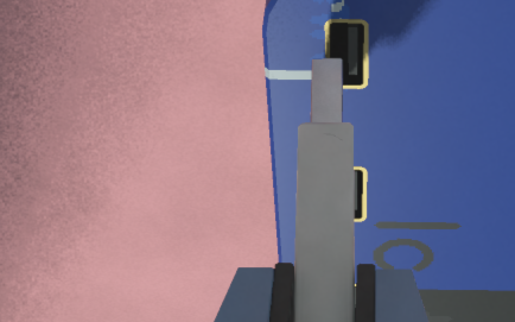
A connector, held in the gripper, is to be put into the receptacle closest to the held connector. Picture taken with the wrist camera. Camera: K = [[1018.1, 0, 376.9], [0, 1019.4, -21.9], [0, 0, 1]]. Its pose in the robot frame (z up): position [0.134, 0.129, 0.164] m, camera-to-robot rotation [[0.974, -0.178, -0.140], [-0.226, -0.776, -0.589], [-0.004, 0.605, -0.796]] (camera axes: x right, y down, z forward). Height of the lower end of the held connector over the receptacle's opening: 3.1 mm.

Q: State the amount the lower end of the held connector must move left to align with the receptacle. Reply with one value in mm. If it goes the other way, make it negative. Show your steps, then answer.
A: Tip at (327, 78), receptacle at (346, 54)
Gap along the axis ≈ 3.1 mm
Pushed straight in, it lands at (328, 64)
Its miss has a component of 17.8 px left
Scale that way ≈ 6.54 px/mm
Offset = 17.8 / 6.54 = 2.7 mm
So: -2.7

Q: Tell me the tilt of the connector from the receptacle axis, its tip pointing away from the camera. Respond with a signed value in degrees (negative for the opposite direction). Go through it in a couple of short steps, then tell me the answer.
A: Tip at (327, 78)
30 mm back along its center line: (326, 273)
If it were straight, that would be at (317, 238)
The difference has a component of 42.6 px away from the camera
At about 4.82 px/mm, that's 42.6 / 4.82 = 8.8 mm
Its back end leans asin(8.8 / 30) = 17° that way, so its tip points towards the camera
So: -17

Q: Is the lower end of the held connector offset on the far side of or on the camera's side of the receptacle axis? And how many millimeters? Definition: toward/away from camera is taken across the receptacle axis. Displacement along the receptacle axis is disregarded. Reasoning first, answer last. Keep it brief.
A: Tip at (327, 78), receptacle at (346, 54)
Gap along the axis ≈ 3.1 mm
Pushed straight in, it lands at (328, 64)
Its miss has a component of 10.5 px away from the camera
Scale that way ≈ 4.89 px/mm
Offset = 10.5 / 4.89 = 2.1 mm
So: 2.1 mm to the far side

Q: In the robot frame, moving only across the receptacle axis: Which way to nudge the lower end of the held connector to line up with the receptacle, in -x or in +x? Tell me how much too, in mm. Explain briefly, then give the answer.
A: Move right ≈ 2.7 mm, along [0.96, -0.29, 0.00]
Move away from the camera ≈ -2.1 mm, along [-0.29, -0.96, 0.00]
x: 2.7 × 0.96 + -2.1 × -0.29 = 3.2 mm
So: 3.2 mm +x

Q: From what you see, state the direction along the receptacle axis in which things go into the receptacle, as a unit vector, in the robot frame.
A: [0.00, 0.00, -1.00]

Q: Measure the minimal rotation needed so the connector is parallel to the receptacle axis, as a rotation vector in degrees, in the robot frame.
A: [-17, 2, 0]

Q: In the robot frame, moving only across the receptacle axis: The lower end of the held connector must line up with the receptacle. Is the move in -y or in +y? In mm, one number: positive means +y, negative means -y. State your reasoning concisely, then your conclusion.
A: Move right ≈ 2.7 mm, along [0.96, -0.29, 0.00]
Move away from the camera ≈ -2.1 mm, along [-0.29, -0.96, 0.00]
y: 2.7 × -0.29 + -2.1 × -0.96 = 1.2 mm
So: +1.2

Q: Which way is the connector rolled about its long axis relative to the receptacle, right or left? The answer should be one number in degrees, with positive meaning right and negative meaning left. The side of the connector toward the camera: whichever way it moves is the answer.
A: 0

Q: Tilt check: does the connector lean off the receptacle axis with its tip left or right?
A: Left

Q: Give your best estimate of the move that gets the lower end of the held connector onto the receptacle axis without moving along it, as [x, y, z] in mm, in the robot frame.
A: [3.2, 1.3, 0.0]
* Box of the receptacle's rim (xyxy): [329, 22, 364, 85]
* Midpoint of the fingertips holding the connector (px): (326, 302)
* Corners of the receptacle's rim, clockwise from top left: (329, 22), (364, 22), (363, 85), (330, 85)
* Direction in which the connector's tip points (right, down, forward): [-0.02, -0.81, 0.58]
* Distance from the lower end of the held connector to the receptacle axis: 3.5 mm
